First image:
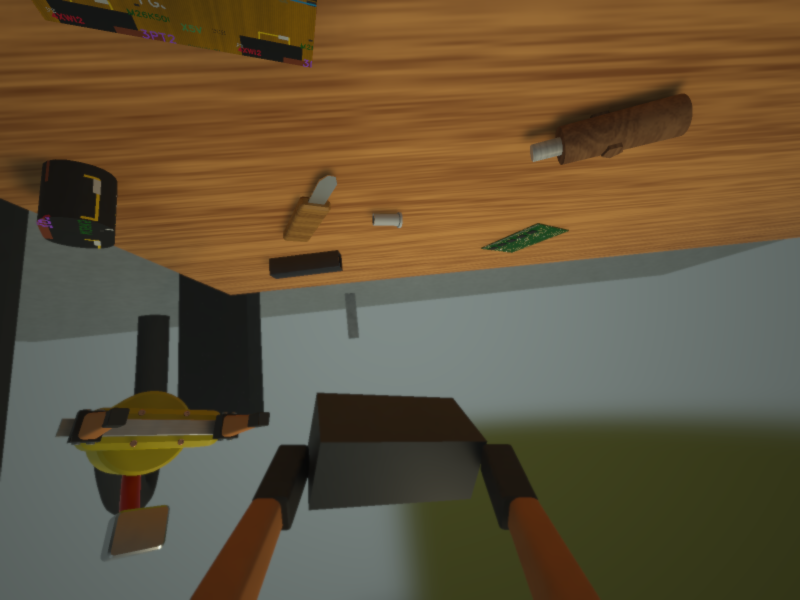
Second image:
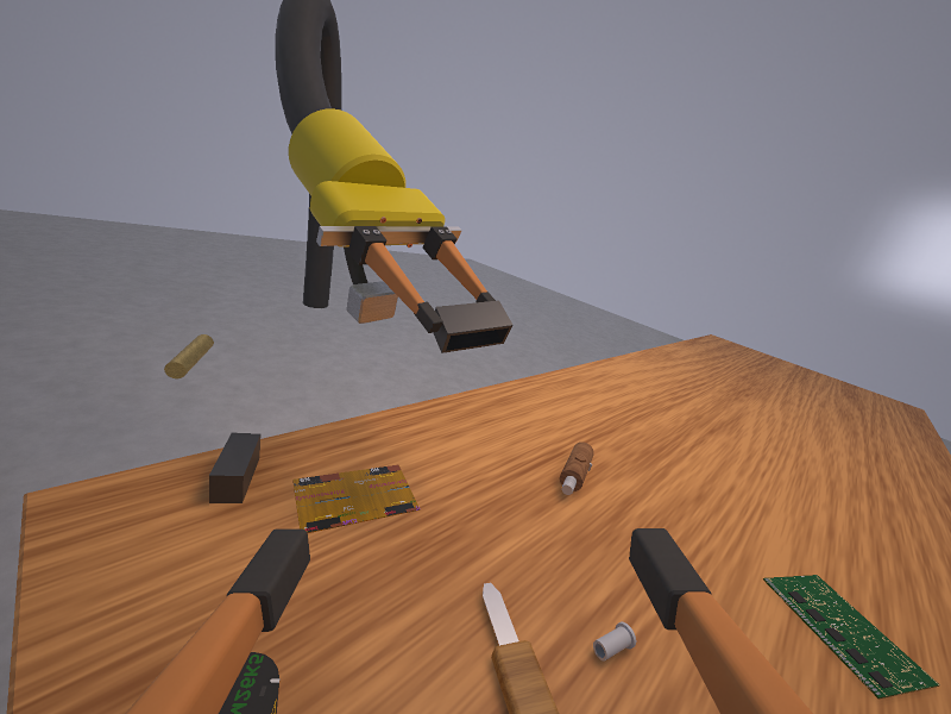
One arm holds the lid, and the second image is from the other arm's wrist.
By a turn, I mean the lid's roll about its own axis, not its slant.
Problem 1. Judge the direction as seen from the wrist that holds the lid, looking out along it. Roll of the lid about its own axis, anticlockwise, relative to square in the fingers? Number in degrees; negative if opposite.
-12
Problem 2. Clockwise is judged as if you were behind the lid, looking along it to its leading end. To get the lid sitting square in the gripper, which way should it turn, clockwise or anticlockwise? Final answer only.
anticlockwise
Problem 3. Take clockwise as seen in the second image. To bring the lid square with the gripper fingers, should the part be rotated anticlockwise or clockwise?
clockwise
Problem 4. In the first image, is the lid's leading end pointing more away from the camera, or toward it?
away
